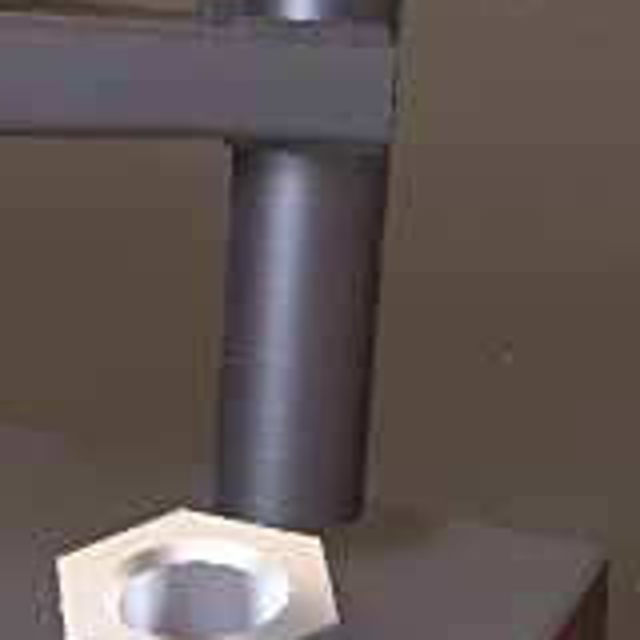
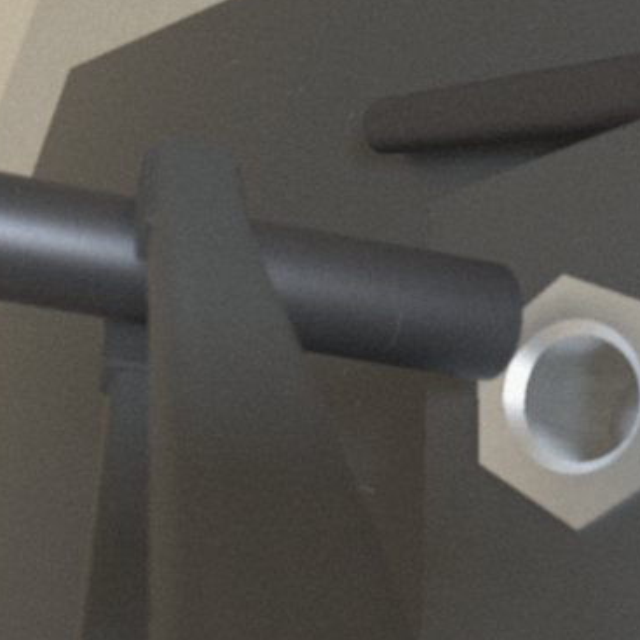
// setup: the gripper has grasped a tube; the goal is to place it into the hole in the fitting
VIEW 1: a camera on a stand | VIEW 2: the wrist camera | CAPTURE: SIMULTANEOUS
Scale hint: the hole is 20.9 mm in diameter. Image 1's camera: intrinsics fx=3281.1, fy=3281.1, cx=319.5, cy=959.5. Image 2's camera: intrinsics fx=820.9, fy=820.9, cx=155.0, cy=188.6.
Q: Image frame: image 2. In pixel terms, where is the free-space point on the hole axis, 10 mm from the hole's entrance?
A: [528, 378]

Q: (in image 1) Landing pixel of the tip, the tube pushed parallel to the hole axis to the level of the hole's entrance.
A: [287, 579]

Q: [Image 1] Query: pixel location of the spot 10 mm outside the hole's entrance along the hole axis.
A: [193, 524]

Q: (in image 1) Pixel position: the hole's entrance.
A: [196, 589]

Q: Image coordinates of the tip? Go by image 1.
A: [286, 510]

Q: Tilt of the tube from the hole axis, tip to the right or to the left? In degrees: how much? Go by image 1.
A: 6° left

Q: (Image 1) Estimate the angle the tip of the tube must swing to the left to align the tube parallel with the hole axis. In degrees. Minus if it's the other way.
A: -6

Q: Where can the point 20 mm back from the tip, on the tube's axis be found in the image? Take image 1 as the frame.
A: [297, 358]

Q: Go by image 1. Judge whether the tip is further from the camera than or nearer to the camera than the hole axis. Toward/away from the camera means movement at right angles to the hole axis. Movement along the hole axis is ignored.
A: Further

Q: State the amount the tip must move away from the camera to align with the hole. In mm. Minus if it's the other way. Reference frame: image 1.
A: -1.9

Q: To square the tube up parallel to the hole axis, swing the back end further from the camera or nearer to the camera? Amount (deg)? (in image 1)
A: 19° nearer

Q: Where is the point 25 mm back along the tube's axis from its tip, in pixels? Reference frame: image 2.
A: [348, 296]

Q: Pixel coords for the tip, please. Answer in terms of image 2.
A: [488, 321]

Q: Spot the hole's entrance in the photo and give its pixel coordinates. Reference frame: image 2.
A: [569, 393]

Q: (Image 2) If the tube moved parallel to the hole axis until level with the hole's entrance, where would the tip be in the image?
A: [530, 338]

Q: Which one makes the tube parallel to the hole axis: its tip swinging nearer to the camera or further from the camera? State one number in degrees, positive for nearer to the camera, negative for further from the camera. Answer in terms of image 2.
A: -16

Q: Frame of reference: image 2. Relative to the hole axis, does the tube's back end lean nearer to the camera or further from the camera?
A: Further

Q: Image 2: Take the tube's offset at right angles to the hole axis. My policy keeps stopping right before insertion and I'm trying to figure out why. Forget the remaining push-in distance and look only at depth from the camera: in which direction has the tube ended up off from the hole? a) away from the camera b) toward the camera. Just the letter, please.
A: a
